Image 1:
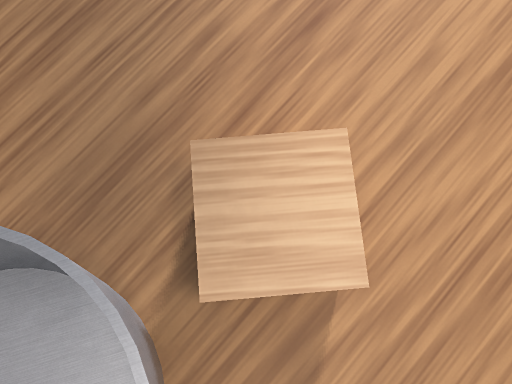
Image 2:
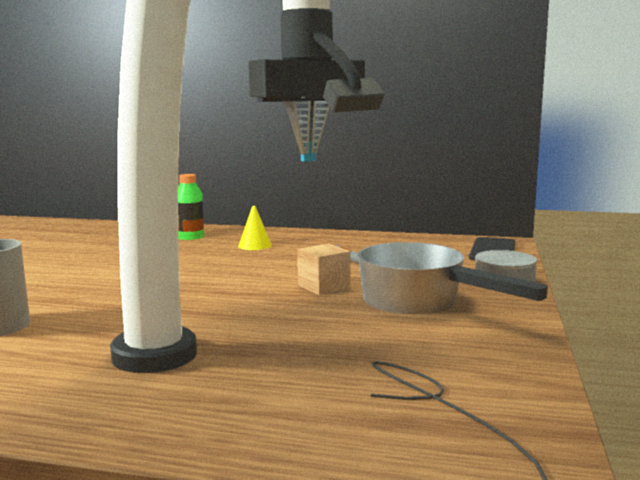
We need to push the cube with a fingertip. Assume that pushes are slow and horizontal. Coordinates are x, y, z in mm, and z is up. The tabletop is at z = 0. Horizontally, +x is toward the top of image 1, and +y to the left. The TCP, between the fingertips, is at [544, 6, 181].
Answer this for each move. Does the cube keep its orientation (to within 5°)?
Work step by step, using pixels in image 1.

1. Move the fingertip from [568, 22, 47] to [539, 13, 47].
Center of mass: [272, 224]
Path: [236, 94] to [261, 170]
The line of the push goes through the center of mass.
That leaves almost no lever to turn it.
Answer: Yes.
